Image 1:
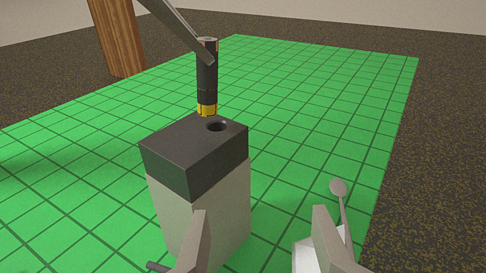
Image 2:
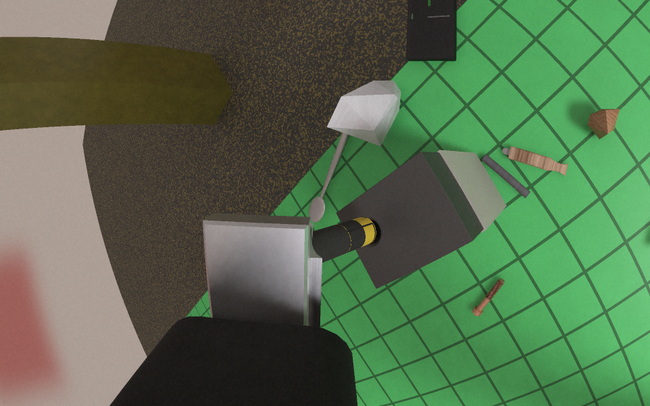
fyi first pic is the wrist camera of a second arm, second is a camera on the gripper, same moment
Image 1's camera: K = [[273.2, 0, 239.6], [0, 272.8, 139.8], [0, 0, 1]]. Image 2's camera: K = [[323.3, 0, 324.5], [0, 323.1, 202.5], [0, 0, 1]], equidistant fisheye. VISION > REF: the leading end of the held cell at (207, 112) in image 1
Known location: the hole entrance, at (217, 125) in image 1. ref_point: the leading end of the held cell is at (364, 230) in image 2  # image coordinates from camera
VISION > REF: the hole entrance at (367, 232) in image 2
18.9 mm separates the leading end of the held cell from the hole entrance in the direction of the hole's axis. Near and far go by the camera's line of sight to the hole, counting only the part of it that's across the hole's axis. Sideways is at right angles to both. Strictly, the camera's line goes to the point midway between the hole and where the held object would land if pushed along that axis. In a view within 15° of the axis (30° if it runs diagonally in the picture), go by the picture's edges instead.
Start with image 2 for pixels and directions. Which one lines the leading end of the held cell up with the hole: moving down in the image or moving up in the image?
down

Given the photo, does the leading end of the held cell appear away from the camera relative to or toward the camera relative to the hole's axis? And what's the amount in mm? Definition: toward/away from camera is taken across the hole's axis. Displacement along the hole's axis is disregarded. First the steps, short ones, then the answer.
Image 2: tip at (364, 230), hole at (367, 232)
Image 1: tip at (207, 112), hole at (217, 125)
Let g be the gap along the axis, d the offset away from image 2's camera, and s the offset downward in image 2
s ≈ -1.8 mm
In image 2 it looks 1.3 mm out along the axis: 0.55 g + 0.83 d + 0.01 s = 1.3
In image 1 it looks 12.2 mm out along the axis: 0.85 g + 0.3 d + 0.42 s = 12.2
Solving: g = 19.2 mm, d = -11.1 mm
Answer: 11.1 mm toward

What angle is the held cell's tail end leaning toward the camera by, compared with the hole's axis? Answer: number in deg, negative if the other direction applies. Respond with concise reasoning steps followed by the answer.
If it were straight, the held cell would be seen about 34° from end-on
It's seen about 40° from end-on
Its tail end leans 40 - 34 = 6° away from the camera, so its tip points toward the camera
Answer: -6
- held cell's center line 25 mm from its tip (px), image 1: (207, 86)
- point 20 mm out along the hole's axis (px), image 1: (215, 107)
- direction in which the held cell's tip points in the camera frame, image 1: [-0.06, 0.86, 0.51]
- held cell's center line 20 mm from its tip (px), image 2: (344, 237)
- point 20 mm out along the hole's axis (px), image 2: (352, 238)
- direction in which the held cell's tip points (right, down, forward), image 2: [0.69, -0.15, 0.70]
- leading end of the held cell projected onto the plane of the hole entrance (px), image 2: (379, 225)
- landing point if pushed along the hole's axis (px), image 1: (209, 130)

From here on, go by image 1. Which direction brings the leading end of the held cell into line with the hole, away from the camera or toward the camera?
away

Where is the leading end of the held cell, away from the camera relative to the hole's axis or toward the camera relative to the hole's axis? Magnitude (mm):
7.6 mm toward
